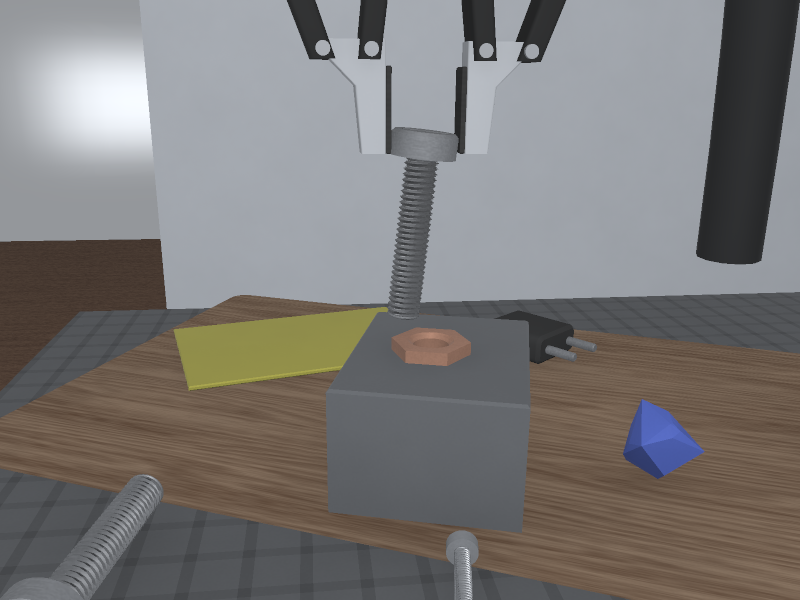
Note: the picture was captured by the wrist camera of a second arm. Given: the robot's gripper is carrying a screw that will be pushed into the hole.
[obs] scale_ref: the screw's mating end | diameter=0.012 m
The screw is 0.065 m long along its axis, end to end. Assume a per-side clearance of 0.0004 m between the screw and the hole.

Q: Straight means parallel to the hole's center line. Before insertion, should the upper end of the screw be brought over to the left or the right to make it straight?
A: left
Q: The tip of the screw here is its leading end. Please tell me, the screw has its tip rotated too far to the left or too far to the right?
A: Too far to the left.
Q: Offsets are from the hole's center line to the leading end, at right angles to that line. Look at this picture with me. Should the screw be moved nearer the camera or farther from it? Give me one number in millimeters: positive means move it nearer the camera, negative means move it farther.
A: +5.2 mm
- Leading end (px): [403, 314]
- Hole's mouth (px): [431, 339]
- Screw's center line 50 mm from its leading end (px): [419, 175]
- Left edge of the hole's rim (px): [413, 339]
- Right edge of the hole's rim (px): [448, 340]
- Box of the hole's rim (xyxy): [413, 333, 449, 346]
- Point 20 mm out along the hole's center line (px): [432, 285]
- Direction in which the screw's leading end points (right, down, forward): [-0.11, 0.95, 0.29]
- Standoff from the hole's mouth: 7.5 mm
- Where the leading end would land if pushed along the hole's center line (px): [402, 334]
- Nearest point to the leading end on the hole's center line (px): [431, 319]
